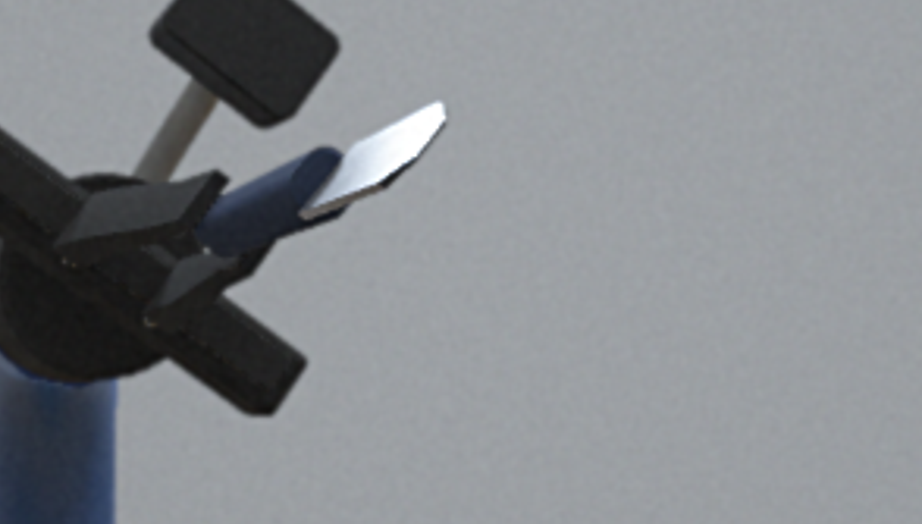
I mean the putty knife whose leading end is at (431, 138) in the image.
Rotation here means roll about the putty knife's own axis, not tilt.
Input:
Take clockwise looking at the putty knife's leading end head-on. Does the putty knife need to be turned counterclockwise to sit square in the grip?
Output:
yes
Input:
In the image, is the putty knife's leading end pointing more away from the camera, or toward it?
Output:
toward
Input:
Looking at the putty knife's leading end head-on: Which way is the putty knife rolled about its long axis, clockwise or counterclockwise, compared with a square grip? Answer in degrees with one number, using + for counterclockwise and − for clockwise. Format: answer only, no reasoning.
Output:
-4
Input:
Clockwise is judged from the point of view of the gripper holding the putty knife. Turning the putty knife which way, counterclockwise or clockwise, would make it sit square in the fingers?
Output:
clockwise
